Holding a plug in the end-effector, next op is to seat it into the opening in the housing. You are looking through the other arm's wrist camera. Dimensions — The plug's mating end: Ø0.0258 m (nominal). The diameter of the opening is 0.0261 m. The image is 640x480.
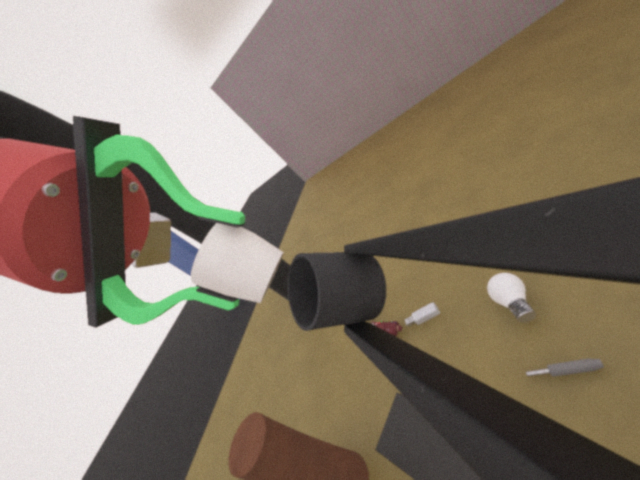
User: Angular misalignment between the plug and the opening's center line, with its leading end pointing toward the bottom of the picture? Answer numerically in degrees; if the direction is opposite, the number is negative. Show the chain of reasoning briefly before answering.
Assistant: Leading end at [272, 277]
20 mm back along its center line: [224, 257]
If it were straight, that would be at [219, 280]
The difference has a component of 24.4 px toward the top of the picture
At about 2.66 px/mm, that's 24.4 / 2.66 = 9.2 mm
Its back end leans asin(9.2 / 20) = 27° that way, so its leading end points toward the bottom of the picture
=> 27
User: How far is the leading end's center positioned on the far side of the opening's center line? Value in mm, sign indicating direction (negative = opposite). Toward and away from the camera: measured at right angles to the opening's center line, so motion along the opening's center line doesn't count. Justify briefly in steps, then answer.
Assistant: Leading end at [272, 277], opening at [301, 291]
Gap along the axis ≈ 8.2 mm
Pushed straight in, it lands at [291, 276]
Its miss has a component of 9.4 px to the far side
Scale that way ≈ 1.02 px/mm
Offset = 9.4 / 1.02 = 9.2 mm
=> 9.2
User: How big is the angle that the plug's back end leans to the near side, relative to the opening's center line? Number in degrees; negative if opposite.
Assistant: -21
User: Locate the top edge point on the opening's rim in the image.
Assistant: [299, 256]
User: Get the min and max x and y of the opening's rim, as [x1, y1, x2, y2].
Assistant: [288, 256, 317, 326]
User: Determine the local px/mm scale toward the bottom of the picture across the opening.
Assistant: 2.7
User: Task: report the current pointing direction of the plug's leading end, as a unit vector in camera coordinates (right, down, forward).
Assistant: [0.91, 0.40, 0.05]
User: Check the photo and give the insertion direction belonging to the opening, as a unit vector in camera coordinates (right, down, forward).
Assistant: [0.88, 0.00, 0.48]
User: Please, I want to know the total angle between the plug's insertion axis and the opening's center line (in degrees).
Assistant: 34
